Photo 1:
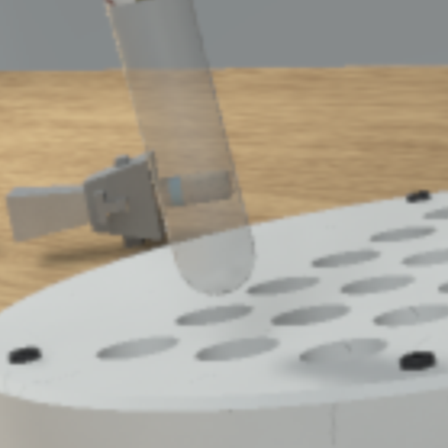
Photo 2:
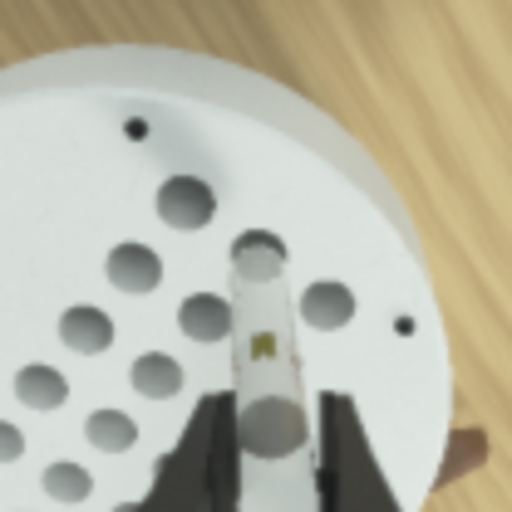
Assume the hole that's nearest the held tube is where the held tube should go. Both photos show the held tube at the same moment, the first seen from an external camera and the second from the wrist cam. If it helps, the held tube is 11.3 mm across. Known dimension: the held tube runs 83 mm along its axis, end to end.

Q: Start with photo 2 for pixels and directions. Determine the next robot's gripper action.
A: Swing the held tube's rear end 4° left, pivoting on its tip. Move the held tube 2.1 mm away from the camera. Then slide it straight in.
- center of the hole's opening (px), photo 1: (237, 349)
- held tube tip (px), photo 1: (225, 292)
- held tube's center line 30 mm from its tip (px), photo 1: (170, 82)
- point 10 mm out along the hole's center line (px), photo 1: (225, 281)
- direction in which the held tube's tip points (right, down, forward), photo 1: [0.21, 0.93, 0.29]
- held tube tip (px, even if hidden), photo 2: (257, 263)
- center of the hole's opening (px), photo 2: (258, 256)
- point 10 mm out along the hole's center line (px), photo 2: (256, 275)
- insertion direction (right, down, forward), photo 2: [0.00, -0.49, 0.87]
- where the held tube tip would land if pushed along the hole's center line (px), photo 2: (259, 246)
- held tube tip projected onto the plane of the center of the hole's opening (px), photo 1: (235, 352)
